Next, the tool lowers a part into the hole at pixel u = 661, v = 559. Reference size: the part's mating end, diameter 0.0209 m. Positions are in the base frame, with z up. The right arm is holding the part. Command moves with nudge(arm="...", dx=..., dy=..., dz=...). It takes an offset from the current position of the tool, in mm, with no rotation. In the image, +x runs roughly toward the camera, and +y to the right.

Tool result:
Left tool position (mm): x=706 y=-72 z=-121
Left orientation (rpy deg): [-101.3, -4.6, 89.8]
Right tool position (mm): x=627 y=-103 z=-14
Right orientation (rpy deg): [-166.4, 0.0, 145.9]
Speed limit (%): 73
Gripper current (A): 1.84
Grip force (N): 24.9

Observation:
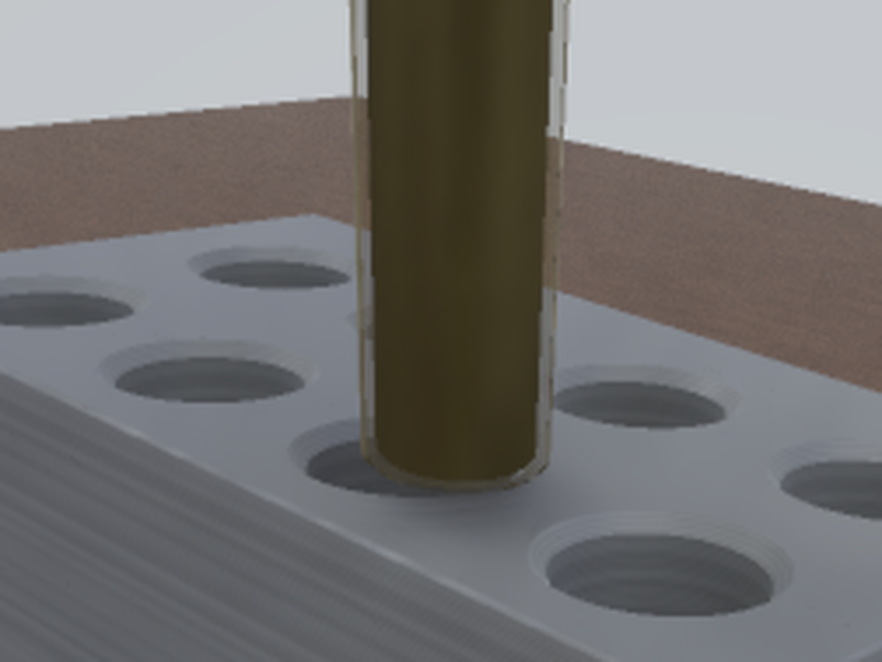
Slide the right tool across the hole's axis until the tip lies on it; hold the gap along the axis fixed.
nudge(arm="right", dx=16, dy=24, dz=0)
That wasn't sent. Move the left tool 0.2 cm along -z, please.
nudge(arm="left", dx=0, dy=0, dz=-2)
